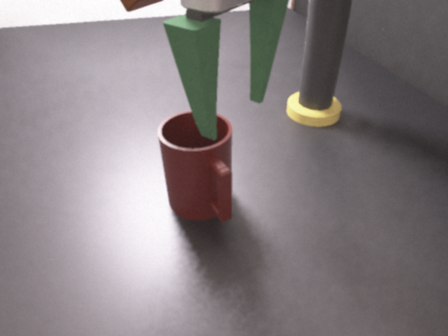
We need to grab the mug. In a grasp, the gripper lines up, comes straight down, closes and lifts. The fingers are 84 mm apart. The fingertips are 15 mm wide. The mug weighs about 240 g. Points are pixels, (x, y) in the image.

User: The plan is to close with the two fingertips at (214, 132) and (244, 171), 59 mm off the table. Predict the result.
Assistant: It slips out as the fingers close.
